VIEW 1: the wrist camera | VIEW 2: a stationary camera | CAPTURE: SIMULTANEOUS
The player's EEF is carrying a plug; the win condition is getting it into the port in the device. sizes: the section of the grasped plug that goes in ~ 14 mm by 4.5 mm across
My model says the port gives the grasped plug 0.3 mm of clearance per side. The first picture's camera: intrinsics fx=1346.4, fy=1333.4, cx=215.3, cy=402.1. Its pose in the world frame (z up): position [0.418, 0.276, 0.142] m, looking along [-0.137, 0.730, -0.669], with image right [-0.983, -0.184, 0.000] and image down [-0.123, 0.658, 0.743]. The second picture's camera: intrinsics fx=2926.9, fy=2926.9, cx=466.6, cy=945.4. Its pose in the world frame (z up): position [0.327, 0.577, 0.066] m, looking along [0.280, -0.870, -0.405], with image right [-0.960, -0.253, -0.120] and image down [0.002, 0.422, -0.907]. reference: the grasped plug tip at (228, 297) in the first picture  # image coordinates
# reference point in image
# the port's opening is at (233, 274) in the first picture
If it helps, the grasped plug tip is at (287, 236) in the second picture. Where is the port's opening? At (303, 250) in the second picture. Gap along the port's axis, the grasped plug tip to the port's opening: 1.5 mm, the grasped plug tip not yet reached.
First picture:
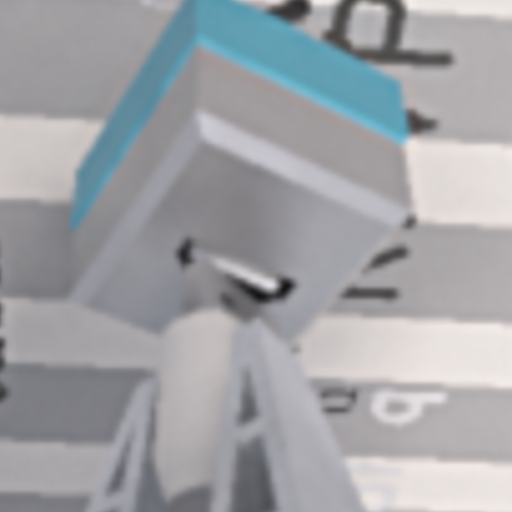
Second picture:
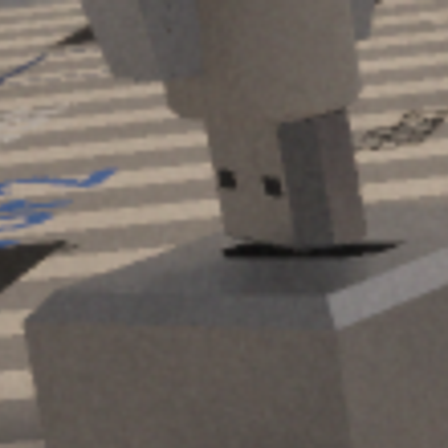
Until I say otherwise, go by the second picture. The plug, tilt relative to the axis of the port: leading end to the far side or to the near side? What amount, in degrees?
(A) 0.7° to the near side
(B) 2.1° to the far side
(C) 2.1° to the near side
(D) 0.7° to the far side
B
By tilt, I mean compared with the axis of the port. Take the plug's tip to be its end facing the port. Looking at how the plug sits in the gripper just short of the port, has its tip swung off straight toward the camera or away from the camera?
Its tip has swung 2.1° away from the camera.
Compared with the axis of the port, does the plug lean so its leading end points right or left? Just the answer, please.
Right
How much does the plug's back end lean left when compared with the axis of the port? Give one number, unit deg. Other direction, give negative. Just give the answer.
+1.7
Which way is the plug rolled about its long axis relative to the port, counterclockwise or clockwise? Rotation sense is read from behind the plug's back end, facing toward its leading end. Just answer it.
Clockwise
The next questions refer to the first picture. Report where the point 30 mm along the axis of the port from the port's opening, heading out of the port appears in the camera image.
(236, 477)
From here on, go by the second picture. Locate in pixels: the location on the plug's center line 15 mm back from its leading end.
(249, 16)
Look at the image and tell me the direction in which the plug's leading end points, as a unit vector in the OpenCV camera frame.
[0.15, 0.89, 0.44]
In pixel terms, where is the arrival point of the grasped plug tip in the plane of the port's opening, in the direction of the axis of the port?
(290, 257)
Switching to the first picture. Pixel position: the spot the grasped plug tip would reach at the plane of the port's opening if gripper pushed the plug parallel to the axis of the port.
(228, 288)
